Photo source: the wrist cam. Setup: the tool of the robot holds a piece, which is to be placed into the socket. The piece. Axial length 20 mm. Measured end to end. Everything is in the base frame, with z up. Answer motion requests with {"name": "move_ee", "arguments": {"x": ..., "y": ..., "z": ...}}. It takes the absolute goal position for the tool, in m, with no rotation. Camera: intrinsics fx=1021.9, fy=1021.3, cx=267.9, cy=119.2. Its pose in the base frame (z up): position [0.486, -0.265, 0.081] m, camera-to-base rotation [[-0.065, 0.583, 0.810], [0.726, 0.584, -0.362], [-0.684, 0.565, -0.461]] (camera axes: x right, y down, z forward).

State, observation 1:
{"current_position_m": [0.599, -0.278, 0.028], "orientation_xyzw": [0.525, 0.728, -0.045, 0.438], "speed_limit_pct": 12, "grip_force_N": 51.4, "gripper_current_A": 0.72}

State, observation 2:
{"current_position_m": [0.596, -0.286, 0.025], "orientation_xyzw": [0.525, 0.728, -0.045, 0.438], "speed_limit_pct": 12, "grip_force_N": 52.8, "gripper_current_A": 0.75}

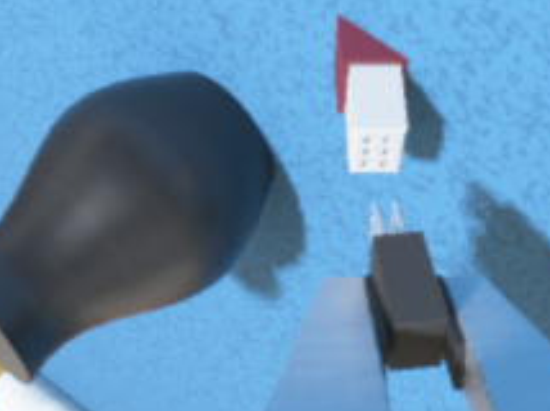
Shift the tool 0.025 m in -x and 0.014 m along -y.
{"name": "move_ee", "arguments": {"x": 0.571, "y": -0.300, "z": 0.025}}
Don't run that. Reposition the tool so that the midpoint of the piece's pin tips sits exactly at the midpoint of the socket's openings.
{"name": "move_ee", "arguments": {"x": 0.597, "y": -0.293, "z": 0.017}}
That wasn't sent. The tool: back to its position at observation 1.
{"name": "move_ee", "arguments": {"x": 0.599, "y": -0.278, "z": 0.028}}
